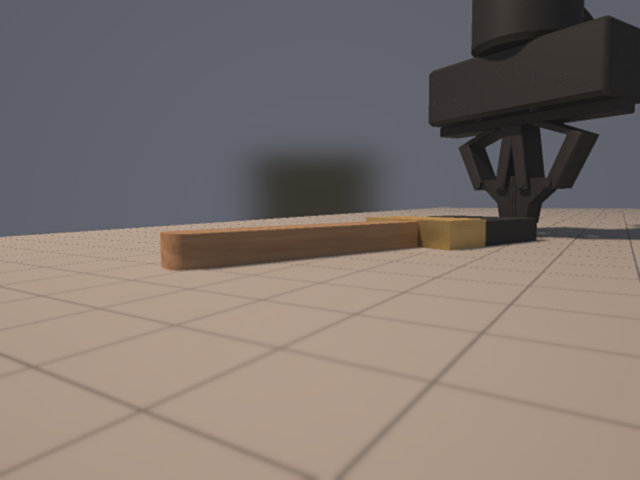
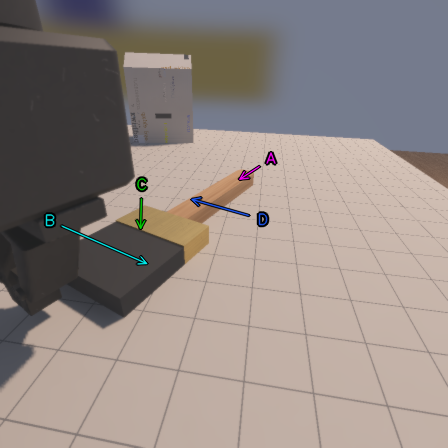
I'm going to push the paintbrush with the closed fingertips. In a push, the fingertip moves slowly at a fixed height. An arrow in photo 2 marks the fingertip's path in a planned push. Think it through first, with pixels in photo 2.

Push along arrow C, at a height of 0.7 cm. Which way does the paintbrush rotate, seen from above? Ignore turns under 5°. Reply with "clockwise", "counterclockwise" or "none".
Center of mass: (175, 223)
Path: (141, 198) to (140, 228)
Looking along the push, its line passes 2.2 cm right of the center of mass.
Pushing on the right turns it counterclockwise.
Answer: counterclockwise
